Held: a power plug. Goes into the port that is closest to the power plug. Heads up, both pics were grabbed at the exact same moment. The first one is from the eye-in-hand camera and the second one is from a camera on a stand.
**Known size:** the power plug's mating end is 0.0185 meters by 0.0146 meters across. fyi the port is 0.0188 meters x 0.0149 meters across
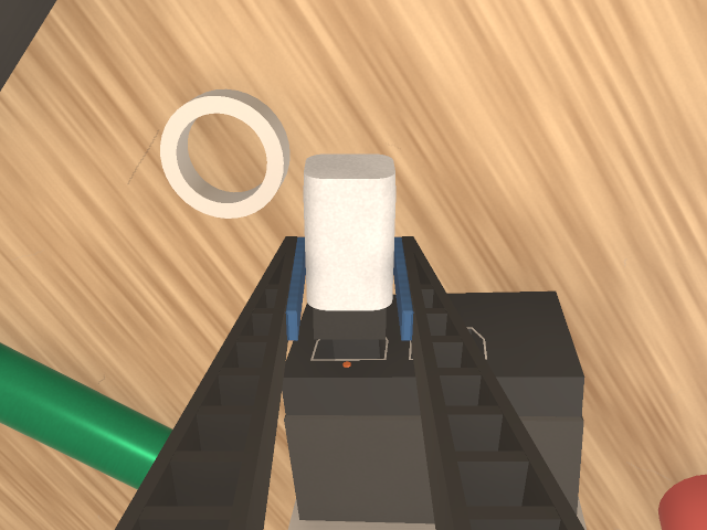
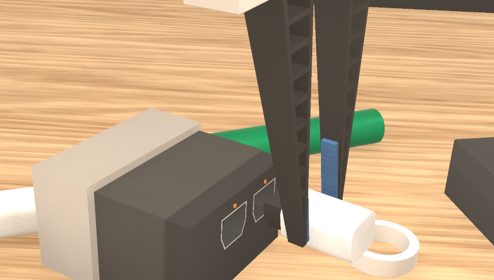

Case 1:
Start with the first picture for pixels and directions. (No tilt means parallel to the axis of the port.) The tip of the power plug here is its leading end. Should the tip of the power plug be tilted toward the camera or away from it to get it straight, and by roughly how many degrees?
Toward the camera, 3°

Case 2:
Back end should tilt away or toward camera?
away

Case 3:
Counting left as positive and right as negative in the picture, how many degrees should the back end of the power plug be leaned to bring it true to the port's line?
5°

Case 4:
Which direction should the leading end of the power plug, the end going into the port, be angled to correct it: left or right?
right

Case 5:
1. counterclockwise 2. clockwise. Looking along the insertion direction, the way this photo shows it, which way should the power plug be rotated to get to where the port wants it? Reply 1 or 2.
2
